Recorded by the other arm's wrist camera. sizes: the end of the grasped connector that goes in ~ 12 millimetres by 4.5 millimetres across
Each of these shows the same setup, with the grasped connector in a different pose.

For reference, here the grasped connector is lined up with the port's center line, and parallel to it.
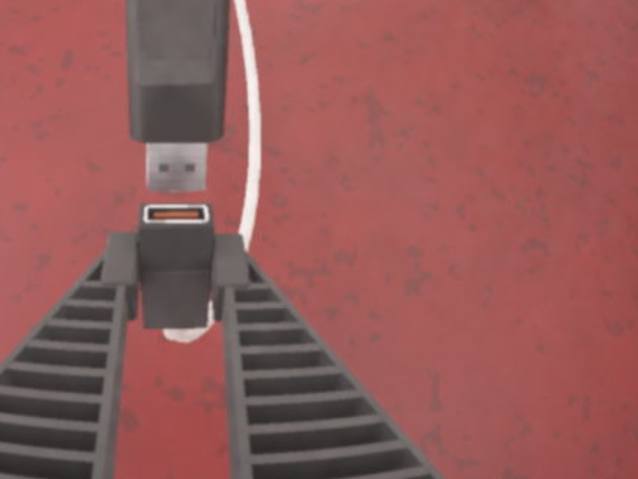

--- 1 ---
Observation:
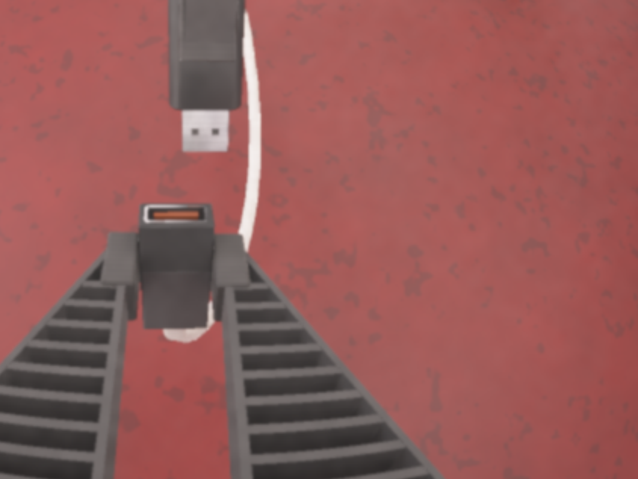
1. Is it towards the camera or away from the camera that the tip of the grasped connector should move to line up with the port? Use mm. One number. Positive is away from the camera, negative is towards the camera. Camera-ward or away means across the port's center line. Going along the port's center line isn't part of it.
-29.3
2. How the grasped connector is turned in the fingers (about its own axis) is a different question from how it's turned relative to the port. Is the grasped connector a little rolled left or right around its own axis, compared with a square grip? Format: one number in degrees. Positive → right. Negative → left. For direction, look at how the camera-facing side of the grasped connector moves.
-2
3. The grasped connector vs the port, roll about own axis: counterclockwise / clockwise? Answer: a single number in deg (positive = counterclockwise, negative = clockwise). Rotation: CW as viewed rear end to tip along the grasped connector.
-2
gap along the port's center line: 0.3 mm

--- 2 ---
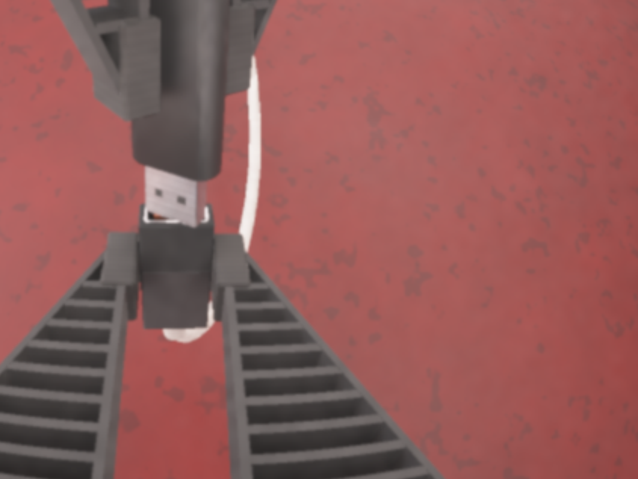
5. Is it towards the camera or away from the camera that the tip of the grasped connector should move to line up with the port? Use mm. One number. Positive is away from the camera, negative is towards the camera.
3.5
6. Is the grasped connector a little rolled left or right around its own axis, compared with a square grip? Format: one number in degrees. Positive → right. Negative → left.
27
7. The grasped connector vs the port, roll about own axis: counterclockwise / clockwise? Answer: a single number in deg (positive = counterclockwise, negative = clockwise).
-32
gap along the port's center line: 2.5 mm

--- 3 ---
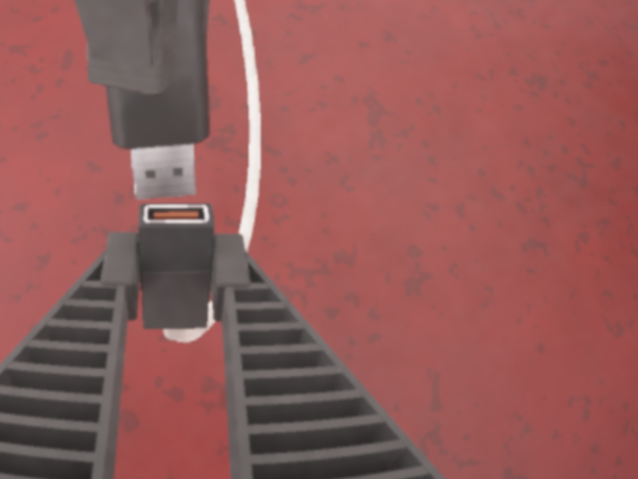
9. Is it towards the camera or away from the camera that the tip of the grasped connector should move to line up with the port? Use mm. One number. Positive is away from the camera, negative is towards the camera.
4.2
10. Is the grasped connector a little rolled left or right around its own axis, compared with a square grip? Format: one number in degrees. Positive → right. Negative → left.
23
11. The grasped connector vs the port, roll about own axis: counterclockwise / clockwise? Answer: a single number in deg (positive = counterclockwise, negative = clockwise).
2
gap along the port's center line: 8.5 mm

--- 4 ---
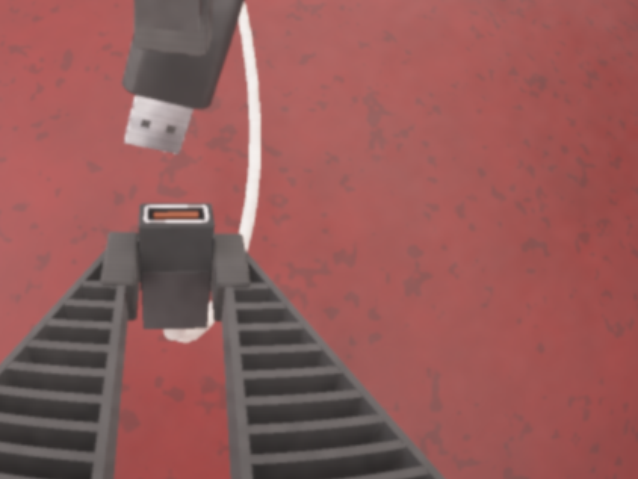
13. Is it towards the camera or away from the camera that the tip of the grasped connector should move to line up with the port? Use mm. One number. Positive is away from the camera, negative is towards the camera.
-6.6
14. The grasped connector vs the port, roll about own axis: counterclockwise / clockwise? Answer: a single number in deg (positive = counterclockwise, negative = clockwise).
-1
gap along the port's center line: 13.7 mm

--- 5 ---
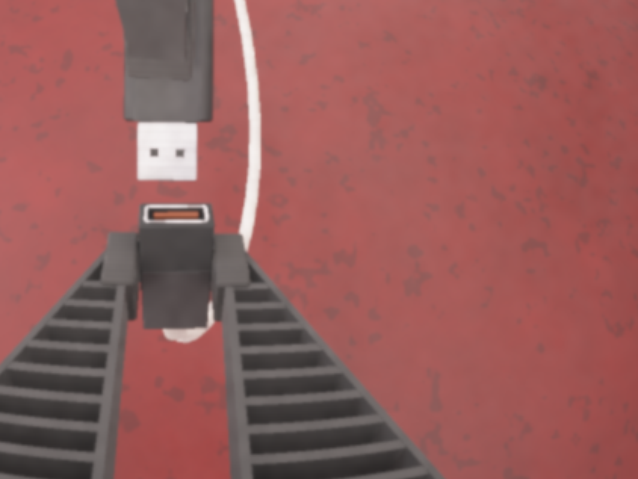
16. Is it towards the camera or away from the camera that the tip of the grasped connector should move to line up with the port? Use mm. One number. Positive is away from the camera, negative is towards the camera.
-1.0
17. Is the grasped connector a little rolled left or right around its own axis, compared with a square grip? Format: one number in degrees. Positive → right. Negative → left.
5
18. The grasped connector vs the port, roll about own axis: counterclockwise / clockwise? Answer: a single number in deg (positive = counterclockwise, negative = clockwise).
-4
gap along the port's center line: 8.3 mm

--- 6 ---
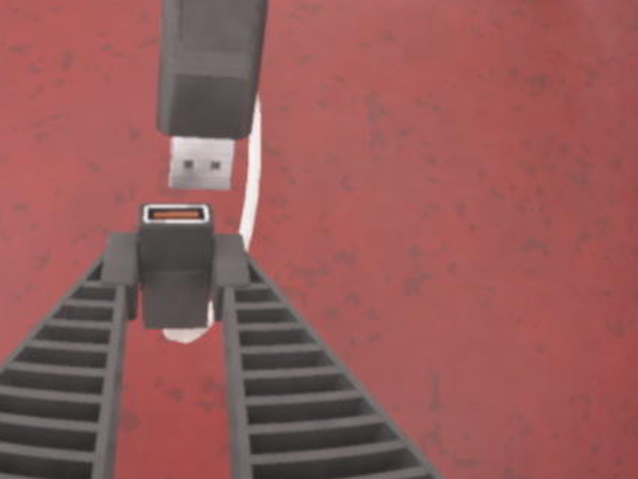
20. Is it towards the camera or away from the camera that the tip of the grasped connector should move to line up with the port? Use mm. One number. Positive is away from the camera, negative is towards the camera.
2.2
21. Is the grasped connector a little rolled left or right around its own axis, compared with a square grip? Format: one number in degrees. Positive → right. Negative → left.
2
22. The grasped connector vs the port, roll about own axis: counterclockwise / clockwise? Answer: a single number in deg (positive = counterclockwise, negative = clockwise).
0
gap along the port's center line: 9.2 mm

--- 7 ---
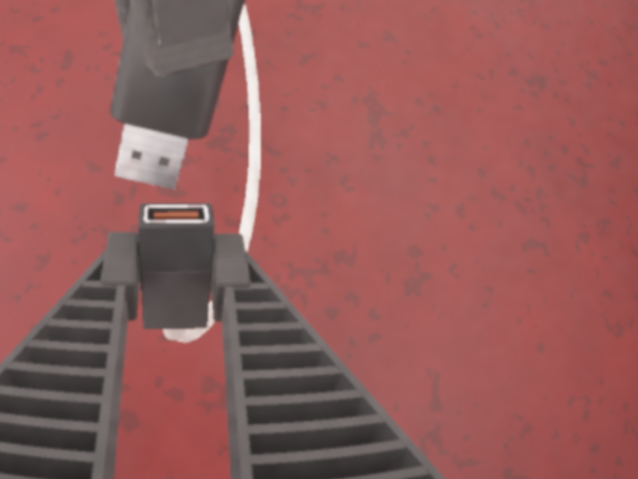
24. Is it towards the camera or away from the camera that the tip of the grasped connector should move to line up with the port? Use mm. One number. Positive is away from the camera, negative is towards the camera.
5.1
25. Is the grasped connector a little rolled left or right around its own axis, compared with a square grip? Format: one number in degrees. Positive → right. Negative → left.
-21
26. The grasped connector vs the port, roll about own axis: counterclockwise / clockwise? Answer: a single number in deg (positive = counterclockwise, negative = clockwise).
-6
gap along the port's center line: 12.5 mm
